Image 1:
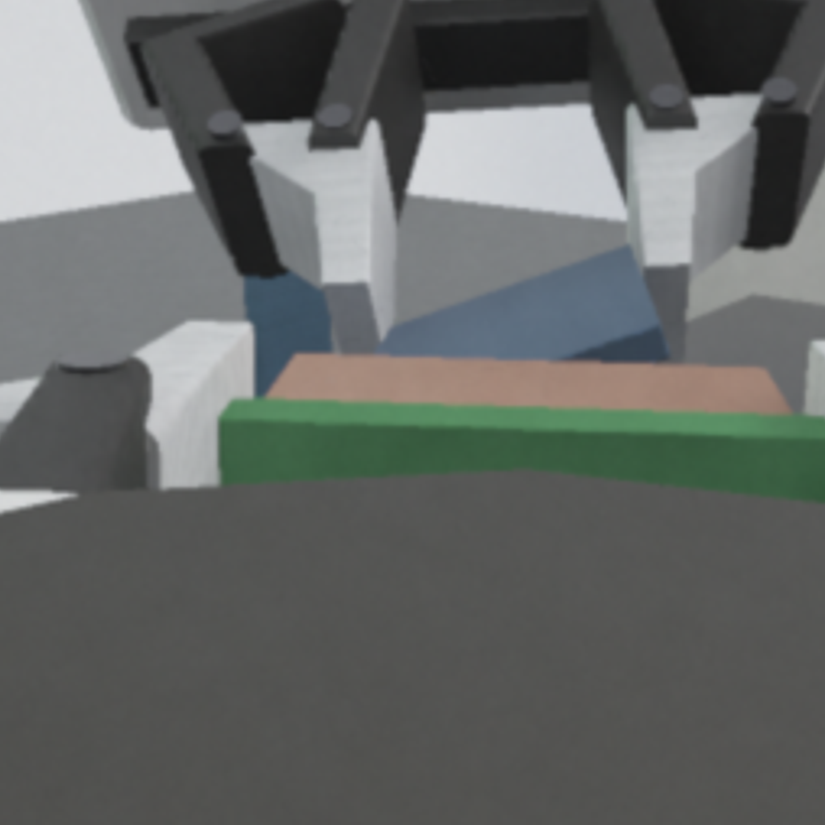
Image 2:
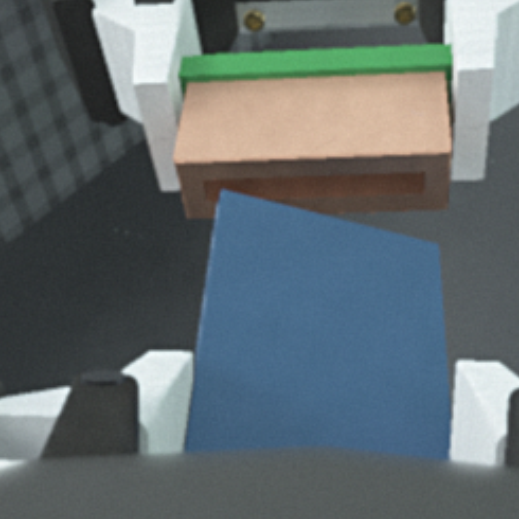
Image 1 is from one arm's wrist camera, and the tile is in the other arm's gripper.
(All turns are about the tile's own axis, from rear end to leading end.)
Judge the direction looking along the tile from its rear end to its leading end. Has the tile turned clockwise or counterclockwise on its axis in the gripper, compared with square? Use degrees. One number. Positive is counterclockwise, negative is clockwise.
-16
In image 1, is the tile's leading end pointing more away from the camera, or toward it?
Toward
